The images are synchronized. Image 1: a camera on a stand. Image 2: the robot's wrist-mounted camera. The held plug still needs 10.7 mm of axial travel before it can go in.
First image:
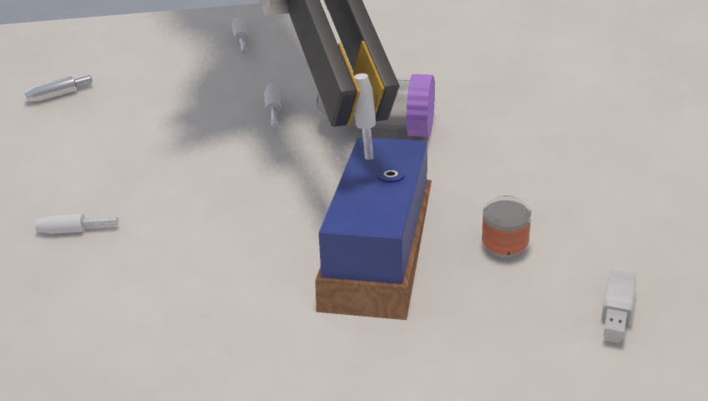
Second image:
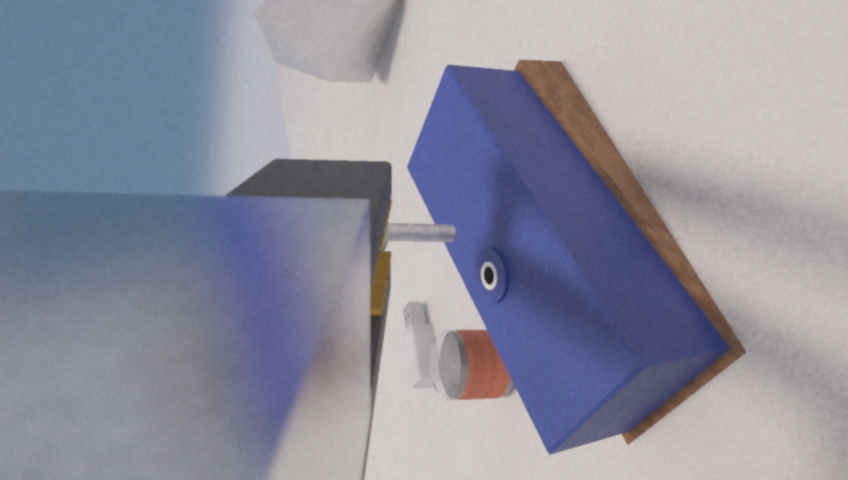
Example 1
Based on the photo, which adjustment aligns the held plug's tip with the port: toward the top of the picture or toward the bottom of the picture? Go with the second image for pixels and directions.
down
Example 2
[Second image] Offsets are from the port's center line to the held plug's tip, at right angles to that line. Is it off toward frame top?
Yes
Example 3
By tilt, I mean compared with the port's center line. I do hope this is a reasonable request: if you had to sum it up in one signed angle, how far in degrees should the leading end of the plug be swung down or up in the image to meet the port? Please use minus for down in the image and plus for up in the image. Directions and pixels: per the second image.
+4°
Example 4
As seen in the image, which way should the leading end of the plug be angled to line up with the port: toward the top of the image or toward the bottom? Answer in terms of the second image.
top
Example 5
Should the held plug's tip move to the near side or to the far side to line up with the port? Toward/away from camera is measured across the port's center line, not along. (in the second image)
far side
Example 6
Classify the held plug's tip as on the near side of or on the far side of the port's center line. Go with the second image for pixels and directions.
near side
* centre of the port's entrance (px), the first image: [390, 173]
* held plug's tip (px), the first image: [369, 158]
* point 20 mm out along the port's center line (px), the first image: [390, 135]
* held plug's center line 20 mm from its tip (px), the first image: [365, 120]
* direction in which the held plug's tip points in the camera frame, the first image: [0.10, 0.85, 0.52]
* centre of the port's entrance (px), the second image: [488, 275]
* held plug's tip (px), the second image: [453, 233]
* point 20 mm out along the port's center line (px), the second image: [414, 283]
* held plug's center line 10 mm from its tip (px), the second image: [413, 232]
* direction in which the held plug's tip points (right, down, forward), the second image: [0.88, 0.01, 0.48]
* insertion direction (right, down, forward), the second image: [0.88, -0.06, 0.46]
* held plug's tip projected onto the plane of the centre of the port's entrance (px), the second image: [492, 230]
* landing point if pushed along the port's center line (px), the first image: [370, 179]
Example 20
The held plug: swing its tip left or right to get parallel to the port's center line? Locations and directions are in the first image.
left
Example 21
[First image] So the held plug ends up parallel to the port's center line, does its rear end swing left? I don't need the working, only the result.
no
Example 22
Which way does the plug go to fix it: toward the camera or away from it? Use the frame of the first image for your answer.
Away from the camera, 4.8 mm.
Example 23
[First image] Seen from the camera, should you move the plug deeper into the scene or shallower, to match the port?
Deeper
